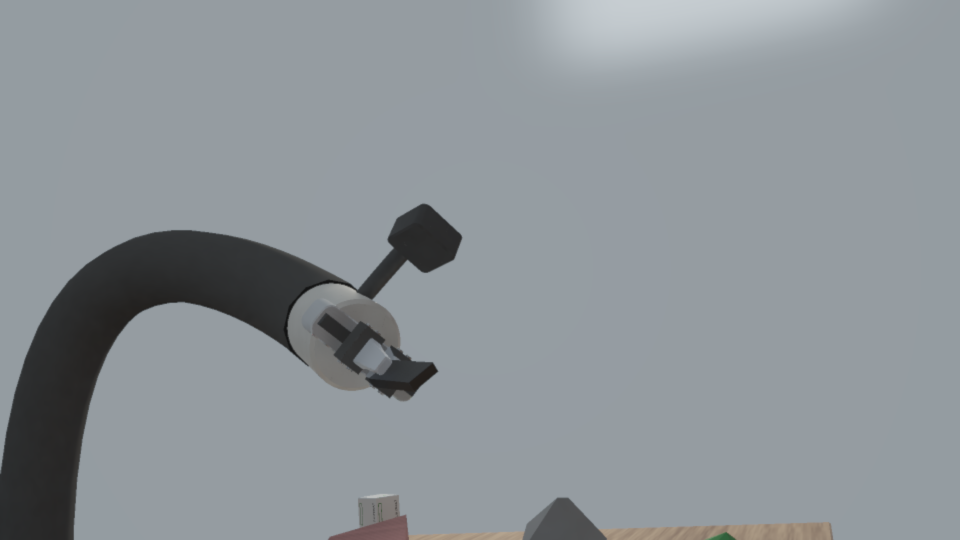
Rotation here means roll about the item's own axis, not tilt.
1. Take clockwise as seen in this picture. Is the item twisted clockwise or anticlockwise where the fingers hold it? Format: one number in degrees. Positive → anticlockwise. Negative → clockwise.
-19.9
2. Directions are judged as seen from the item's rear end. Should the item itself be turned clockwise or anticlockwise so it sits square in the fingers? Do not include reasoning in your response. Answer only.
Clockwise
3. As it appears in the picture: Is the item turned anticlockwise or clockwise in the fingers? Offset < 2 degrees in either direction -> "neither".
Clockwise
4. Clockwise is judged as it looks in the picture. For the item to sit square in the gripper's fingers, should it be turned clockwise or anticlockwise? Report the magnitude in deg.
Anticlockwise, 19.9 degrees
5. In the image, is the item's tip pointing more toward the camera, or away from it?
Toward
